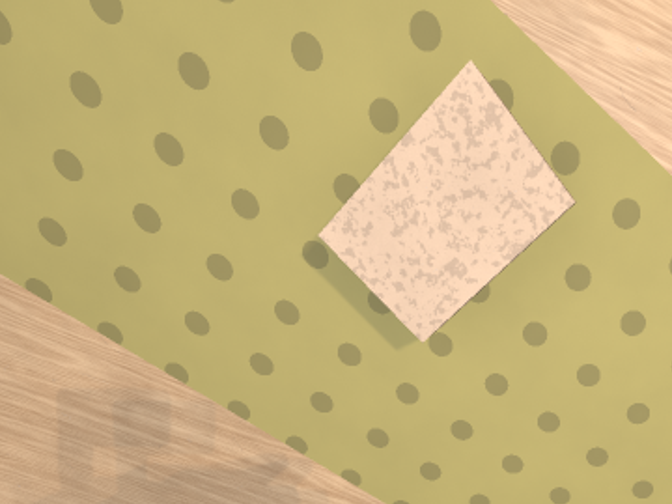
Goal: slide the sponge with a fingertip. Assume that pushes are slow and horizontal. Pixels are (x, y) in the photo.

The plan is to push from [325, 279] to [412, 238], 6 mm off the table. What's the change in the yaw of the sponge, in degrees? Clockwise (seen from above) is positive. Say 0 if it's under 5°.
0
